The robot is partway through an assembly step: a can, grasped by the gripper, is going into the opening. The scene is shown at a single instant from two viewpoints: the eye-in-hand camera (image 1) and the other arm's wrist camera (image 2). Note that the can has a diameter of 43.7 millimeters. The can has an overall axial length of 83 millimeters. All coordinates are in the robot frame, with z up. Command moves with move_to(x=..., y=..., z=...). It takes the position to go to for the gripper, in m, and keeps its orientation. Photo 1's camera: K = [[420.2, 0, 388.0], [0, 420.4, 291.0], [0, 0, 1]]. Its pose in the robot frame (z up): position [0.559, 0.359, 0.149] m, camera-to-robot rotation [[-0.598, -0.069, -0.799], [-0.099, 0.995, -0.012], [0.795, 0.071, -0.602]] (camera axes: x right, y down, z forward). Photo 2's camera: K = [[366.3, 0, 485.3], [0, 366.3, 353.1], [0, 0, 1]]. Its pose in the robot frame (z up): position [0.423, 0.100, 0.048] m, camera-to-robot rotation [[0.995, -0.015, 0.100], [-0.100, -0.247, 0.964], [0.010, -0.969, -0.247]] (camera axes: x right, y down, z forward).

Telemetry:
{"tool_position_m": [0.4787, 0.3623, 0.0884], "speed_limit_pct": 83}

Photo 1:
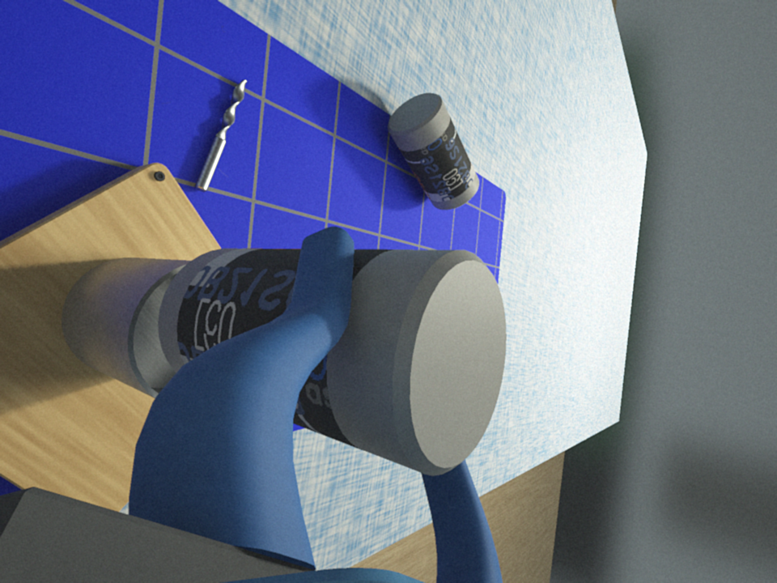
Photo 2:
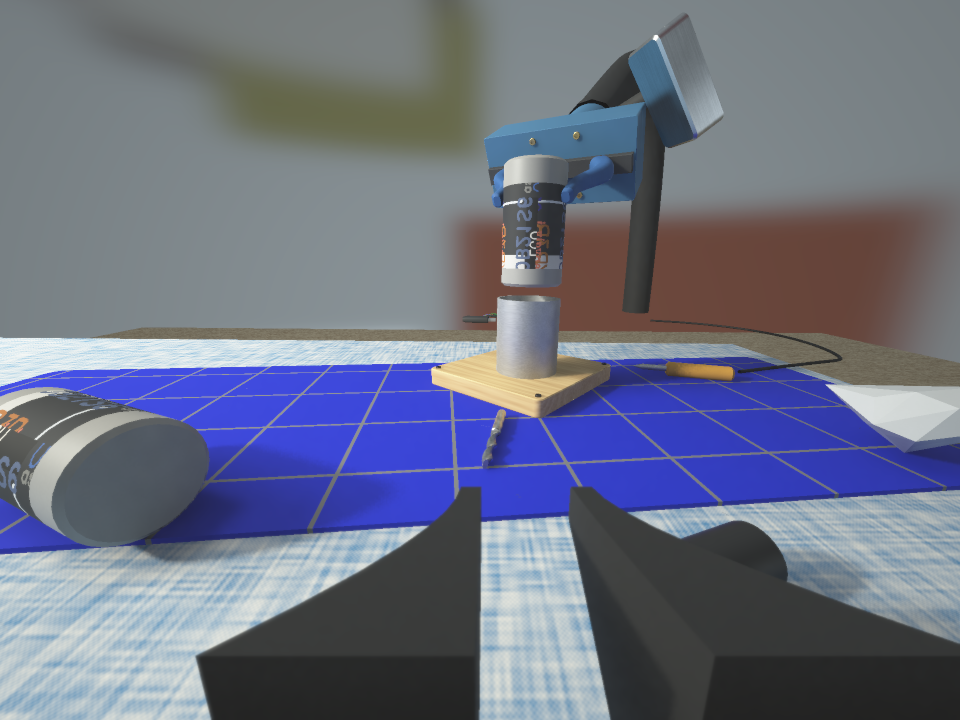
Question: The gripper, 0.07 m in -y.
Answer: move_to(x=0.4787, y=0.2923, z=0.0884)

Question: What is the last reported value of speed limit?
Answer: 83%
